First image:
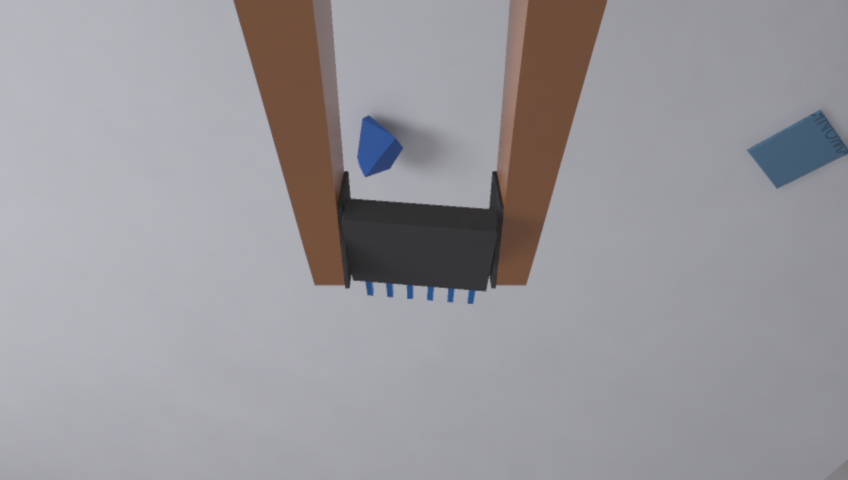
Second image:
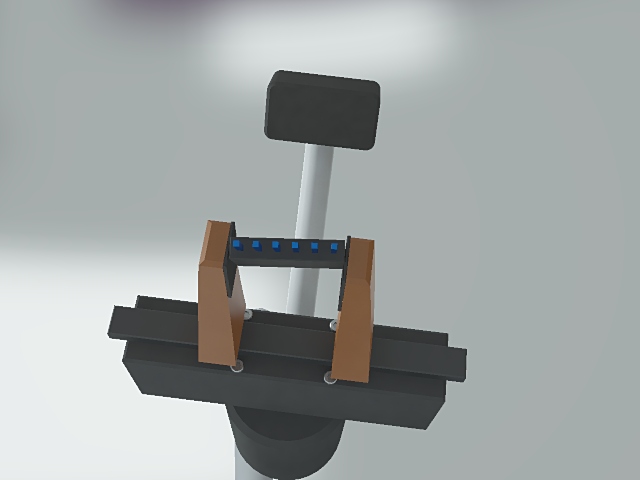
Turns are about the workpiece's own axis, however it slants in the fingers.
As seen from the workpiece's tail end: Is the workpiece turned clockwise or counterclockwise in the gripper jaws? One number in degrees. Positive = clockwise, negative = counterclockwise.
5
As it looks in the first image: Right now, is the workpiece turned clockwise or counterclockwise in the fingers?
Clockwise
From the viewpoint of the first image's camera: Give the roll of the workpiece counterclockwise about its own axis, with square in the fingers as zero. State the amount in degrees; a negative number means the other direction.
-5
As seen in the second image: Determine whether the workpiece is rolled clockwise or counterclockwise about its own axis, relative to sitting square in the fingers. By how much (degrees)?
5° counterclockwise
